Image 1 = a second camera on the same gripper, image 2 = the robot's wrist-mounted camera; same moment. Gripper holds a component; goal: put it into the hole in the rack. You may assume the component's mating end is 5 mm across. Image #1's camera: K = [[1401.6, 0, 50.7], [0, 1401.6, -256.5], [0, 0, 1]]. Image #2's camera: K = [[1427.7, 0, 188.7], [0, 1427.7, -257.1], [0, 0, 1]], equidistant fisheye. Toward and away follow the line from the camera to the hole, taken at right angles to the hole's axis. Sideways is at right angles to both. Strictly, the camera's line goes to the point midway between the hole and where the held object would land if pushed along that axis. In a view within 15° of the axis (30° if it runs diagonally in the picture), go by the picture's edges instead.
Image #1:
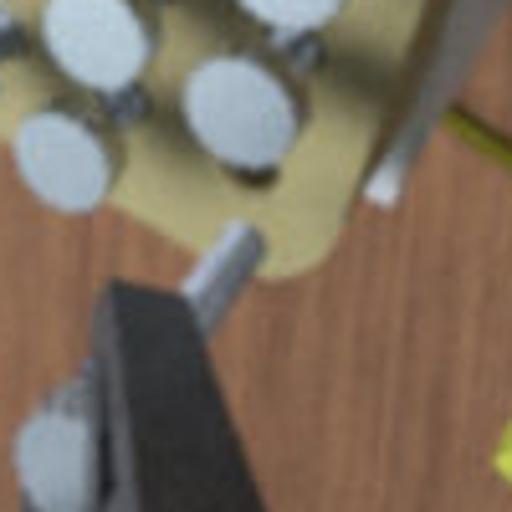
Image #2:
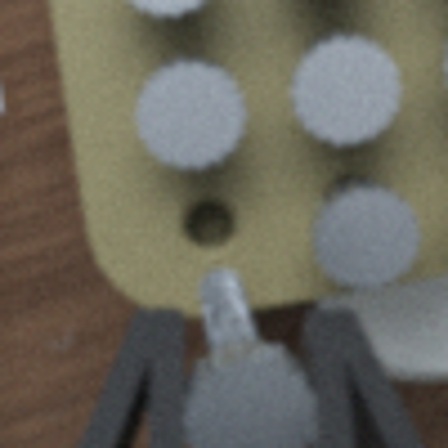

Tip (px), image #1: (246, 241)
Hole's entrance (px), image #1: (252, 171)
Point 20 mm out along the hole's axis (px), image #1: (175, 271)
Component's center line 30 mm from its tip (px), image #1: (116, 421)
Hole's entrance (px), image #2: (210, 227)
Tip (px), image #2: (220, 287)
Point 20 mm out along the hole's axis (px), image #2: (214, 278)
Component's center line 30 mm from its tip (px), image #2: (243, 387)
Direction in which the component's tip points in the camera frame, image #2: [-0.05, 0.06, 1.00]
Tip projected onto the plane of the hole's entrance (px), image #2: (217, 258)
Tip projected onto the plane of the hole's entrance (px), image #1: (286, 186)
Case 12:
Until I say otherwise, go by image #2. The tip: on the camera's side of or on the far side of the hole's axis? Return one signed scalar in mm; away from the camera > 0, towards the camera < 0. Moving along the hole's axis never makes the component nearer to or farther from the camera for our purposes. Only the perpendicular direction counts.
4.1
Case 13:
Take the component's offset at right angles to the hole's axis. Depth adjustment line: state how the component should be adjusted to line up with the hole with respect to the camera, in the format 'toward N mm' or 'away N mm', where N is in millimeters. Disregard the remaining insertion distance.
toward 4.1 mm
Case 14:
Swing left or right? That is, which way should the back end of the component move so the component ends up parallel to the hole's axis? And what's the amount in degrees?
Left, 2.1°
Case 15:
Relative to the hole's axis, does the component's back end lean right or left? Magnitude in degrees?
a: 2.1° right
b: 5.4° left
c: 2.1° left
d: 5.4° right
a
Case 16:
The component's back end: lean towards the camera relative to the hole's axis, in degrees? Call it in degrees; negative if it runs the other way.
-0.2
